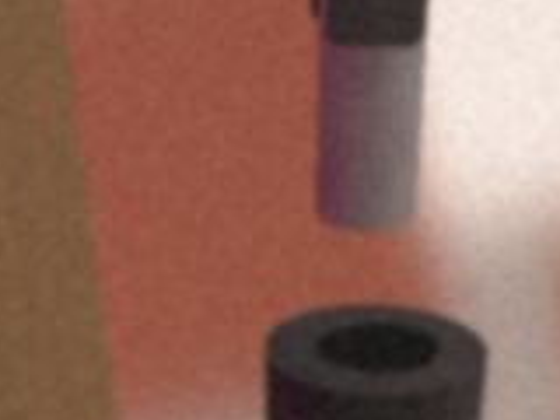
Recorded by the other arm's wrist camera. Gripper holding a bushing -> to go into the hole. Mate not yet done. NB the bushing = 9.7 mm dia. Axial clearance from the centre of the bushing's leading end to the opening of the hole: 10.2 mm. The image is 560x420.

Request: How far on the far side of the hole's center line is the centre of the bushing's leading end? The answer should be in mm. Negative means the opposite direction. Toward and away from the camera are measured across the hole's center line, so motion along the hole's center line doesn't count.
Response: 8.6
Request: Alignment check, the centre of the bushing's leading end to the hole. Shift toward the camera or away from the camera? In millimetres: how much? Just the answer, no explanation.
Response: Toward, 8.6 mm
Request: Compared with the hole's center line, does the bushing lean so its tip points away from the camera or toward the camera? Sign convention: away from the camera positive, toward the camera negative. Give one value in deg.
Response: 9
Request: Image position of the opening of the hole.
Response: [376, 345]
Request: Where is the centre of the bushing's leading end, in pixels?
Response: [365, 210]
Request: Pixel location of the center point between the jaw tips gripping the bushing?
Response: [363, 34]
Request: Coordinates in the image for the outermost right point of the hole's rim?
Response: [438, 347]
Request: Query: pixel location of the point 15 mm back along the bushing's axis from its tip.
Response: [372, 59]
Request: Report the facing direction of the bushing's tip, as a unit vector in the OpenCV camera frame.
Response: [0.00, 0.87, 0.50]
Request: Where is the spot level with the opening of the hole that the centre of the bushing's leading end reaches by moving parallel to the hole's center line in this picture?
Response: [362, 309]
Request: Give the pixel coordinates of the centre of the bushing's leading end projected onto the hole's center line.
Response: [381, 239]
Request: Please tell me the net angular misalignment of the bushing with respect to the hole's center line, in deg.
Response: 9 degrees
